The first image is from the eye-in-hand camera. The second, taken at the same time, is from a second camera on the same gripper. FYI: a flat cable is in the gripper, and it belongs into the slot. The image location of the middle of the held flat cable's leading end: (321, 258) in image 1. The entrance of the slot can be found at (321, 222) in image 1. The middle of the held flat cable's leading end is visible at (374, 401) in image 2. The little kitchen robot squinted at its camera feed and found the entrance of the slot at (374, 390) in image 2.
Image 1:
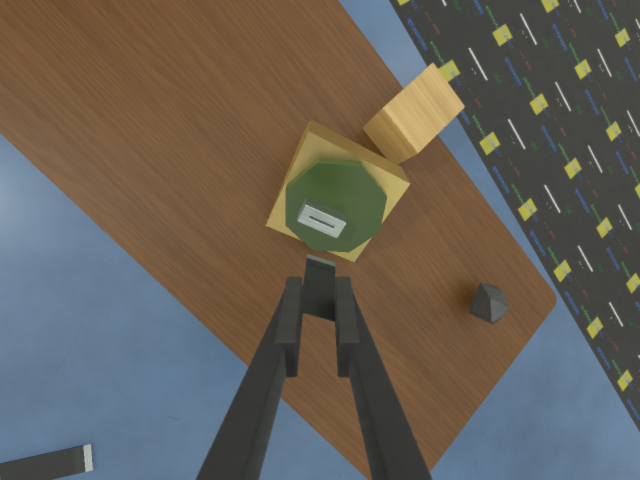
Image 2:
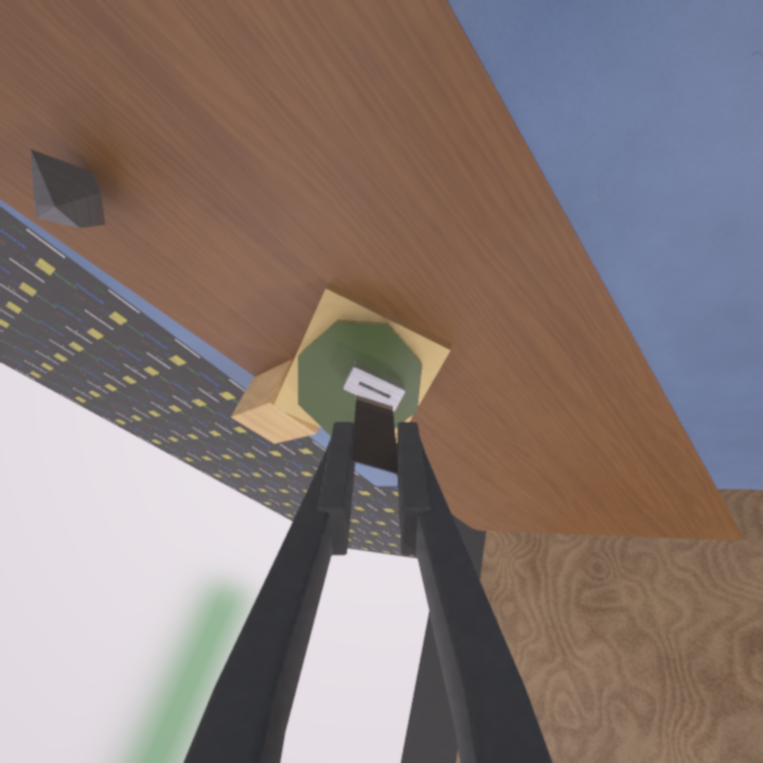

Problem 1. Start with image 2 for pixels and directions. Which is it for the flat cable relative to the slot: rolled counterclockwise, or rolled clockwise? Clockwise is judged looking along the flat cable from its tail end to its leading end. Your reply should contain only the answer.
counterclockwise
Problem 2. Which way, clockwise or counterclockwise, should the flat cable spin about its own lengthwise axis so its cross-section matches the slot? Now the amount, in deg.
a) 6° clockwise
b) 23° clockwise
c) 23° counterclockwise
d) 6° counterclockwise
a
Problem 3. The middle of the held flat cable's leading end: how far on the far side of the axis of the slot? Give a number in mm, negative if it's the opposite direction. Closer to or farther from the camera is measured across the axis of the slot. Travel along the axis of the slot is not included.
-6
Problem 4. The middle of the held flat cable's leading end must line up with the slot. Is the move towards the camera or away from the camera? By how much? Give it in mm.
away, 6 mm
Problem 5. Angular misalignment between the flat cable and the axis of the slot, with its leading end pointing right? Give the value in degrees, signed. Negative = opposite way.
-1
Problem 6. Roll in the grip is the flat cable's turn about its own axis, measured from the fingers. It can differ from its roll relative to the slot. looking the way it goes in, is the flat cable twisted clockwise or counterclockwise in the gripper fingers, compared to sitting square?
clockwise
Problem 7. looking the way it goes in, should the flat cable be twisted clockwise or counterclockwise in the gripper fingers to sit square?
counterclockwise
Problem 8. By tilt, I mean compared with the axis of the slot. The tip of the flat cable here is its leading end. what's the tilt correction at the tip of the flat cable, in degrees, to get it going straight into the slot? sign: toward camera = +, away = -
-5°
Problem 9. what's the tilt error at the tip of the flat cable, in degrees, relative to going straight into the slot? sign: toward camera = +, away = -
+5°
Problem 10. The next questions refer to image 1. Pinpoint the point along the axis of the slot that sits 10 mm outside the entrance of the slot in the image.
(321, 230)
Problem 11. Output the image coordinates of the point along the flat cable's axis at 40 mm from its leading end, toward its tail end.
(318, 306)
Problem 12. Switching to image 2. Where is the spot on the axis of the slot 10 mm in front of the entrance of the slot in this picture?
(374, 397)
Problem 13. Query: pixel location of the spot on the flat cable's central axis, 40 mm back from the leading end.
(375, 455)
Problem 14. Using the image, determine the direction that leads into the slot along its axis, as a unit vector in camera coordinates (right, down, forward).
[-0.01, -0.34, 0.94]
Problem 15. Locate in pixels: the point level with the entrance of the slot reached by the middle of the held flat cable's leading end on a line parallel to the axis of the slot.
(374, 378)
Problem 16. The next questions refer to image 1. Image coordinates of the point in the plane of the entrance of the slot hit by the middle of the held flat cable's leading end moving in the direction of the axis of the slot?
(322, 230)
